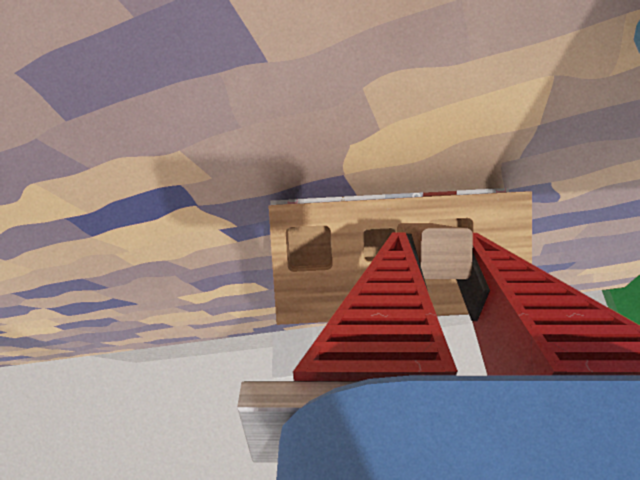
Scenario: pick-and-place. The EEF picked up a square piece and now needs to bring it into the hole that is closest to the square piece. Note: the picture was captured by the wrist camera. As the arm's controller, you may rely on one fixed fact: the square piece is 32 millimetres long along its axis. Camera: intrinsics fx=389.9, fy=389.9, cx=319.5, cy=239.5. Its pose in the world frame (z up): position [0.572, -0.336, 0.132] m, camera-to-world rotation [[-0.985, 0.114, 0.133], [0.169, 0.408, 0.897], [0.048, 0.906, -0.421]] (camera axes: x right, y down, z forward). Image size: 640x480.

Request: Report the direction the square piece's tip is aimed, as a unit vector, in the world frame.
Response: [0.14, 0.85, -0.50]
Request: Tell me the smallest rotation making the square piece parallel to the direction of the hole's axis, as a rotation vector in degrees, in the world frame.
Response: [-1, 0, 1]
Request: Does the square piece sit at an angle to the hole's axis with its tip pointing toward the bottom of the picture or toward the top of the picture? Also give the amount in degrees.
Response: 1° down
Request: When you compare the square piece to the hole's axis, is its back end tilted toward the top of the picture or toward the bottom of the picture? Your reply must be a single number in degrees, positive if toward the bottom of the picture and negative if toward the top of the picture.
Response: -1
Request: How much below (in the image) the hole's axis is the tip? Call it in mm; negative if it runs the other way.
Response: -5
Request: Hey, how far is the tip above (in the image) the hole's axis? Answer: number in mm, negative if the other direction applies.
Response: 5
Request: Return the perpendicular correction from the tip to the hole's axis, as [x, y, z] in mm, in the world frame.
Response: [8.2, 0.9, 3.6]
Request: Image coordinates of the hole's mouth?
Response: (380, 244)
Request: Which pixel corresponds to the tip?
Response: (416, 242)
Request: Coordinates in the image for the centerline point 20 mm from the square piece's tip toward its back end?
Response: (433, 248)
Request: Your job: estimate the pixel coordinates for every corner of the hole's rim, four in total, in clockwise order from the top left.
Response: (363, 229), (395, 227), (396, 260), (364, 261)
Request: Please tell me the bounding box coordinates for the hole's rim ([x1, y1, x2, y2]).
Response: [363, 227, 396, 261]
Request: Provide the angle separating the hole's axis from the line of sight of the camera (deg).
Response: 11
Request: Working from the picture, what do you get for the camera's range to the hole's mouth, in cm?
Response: 17.4 cm
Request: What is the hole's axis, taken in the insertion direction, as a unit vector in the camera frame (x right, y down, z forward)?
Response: [0.00, -0.10, 0.99]
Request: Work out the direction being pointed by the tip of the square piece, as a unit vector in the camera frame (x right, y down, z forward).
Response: [-0.01, -0.09, 1.00]
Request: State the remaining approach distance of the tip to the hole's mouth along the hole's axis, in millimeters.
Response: Hard to tell when looking along the axis: probably 26 to 45 mm. A side view would settle it.
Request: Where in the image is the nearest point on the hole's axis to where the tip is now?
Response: (394, 255)
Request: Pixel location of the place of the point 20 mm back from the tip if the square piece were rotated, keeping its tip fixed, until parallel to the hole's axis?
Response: (432, 249)
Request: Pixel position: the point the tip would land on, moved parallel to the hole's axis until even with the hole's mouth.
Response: (398, 234)
